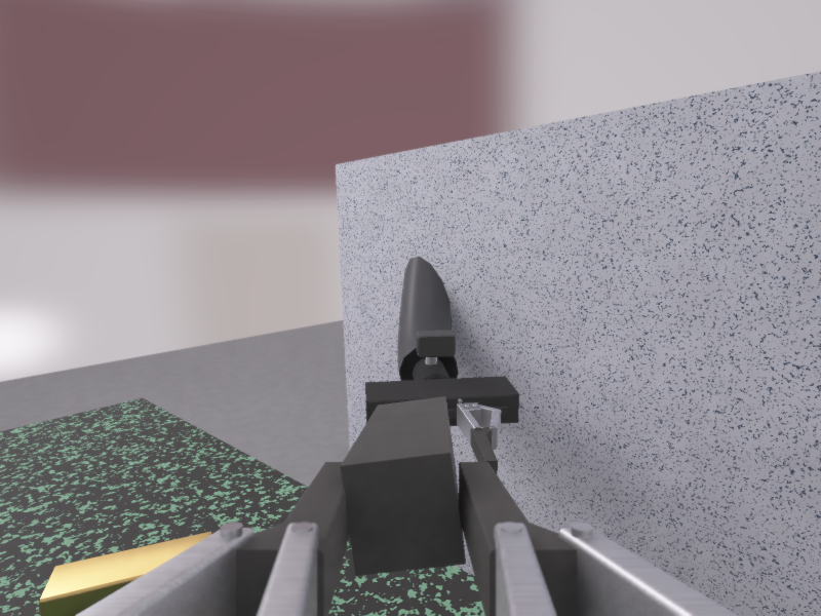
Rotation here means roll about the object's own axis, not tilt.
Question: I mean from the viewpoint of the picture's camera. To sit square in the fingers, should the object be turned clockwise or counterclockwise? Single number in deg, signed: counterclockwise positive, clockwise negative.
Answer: -8
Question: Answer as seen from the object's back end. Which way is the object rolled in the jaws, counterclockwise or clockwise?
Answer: counterclockwise
